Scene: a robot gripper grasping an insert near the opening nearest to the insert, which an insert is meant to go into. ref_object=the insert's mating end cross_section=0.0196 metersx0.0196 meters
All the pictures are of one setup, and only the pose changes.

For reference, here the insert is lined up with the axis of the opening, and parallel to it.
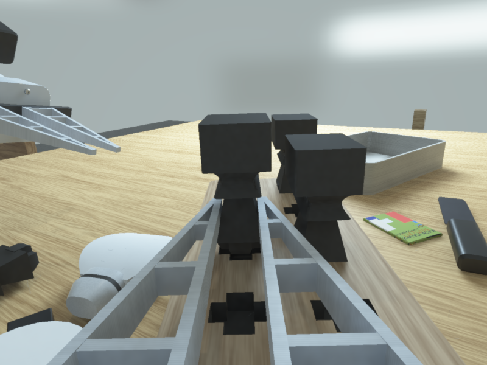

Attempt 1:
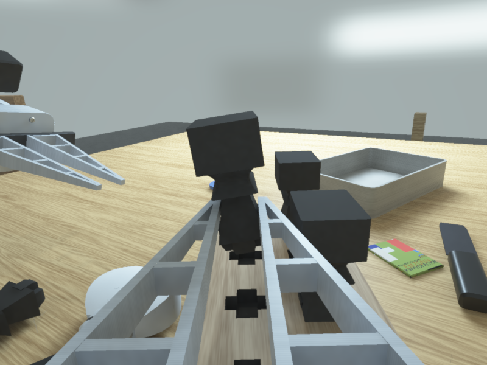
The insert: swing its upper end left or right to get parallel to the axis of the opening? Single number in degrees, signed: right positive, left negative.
7

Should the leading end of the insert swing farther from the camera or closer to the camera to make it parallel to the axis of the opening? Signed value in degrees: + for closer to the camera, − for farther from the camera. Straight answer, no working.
-1

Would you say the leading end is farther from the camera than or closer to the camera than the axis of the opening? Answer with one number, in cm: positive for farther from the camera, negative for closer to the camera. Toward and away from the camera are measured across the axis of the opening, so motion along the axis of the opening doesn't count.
0.51

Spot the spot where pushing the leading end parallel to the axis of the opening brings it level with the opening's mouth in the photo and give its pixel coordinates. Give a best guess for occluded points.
(246, 295)

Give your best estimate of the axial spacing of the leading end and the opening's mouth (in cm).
2.72 cm

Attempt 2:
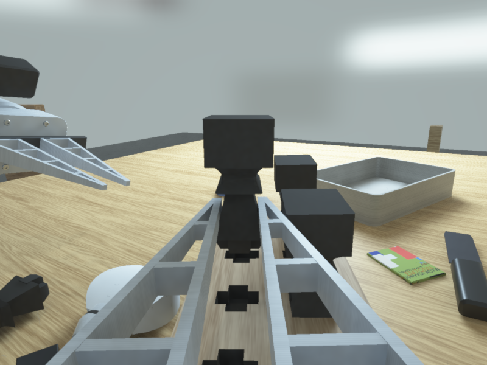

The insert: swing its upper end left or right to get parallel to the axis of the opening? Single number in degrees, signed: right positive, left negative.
-2

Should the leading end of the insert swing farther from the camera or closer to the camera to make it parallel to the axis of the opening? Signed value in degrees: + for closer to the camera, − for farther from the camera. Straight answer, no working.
-2

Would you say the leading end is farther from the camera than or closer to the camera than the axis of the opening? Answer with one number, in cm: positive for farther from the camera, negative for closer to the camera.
-0.02

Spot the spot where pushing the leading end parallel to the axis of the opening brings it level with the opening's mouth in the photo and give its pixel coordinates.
(241, 297)

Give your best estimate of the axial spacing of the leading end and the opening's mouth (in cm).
2.71 cm

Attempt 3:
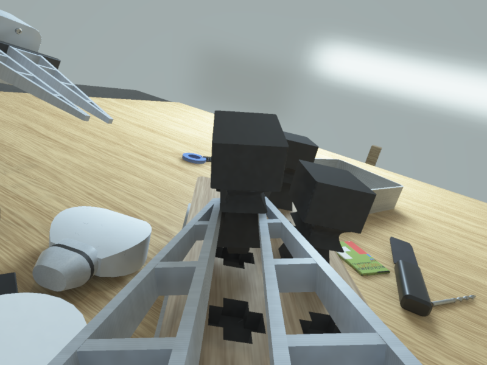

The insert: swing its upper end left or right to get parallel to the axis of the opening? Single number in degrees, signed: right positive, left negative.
7

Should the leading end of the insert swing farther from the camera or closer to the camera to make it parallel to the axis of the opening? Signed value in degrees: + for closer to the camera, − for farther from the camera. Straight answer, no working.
14

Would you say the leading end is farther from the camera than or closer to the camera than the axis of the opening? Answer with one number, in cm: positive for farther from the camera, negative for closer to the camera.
-0.01

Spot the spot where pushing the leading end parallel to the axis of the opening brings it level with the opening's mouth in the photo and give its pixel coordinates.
(233, 254)

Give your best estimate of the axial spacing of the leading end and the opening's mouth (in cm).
0.77 cm

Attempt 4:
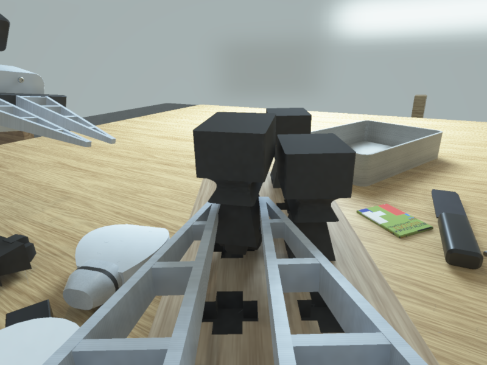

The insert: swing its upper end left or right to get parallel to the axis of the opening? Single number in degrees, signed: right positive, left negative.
0

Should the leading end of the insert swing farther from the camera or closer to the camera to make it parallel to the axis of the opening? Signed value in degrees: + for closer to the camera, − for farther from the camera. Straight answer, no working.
3

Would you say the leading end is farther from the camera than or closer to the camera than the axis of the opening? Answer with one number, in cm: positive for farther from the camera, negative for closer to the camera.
-0.15

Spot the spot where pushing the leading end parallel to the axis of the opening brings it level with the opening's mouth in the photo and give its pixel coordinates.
(240, 247)

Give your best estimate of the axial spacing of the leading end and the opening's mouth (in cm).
0.22 cm

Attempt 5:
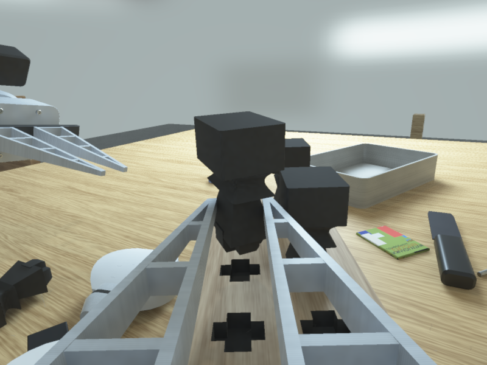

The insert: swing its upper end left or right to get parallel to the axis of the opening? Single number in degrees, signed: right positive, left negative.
0

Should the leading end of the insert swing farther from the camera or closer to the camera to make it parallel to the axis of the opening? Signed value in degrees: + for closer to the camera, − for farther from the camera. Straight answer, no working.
4

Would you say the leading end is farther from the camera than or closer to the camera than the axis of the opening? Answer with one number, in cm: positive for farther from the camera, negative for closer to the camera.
-1.02

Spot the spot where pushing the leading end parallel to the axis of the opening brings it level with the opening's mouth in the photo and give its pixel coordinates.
(242, 281)

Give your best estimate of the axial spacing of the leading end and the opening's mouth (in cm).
2.00 cm

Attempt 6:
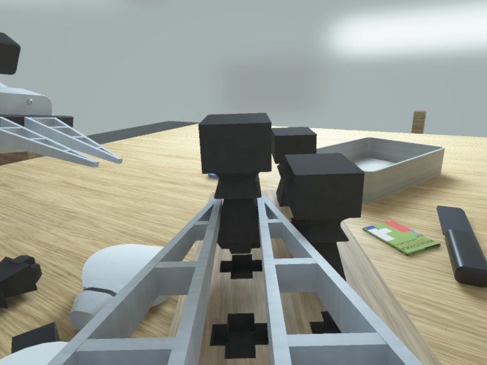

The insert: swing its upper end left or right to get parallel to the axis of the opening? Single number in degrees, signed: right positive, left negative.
0

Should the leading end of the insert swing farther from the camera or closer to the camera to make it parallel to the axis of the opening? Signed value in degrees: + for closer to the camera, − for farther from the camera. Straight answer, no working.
0

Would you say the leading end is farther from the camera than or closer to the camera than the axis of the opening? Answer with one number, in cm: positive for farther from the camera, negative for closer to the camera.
0.00

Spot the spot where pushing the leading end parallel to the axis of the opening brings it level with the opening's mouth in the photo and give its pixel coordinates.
(241, 265)

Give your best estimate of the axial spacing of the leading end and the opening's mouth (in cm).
1.12 cm

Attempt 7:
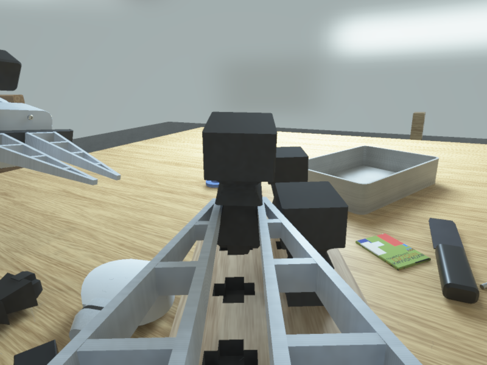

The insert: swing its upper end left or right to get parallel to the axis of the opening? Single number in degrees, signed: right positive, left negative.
-3

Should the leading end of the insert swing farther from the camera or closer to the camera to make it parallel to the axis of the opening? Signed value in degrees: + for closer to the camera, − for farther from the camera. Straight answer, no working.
7

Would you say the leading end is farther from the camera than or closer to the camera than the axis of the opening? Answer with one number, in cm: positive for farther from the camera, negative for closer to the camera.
-0.04

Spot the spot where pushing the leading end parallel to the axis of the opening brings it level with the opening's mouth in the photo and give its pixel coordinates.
(241, 289)

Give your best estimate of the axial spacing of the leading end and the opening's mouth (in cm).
2.49 cm
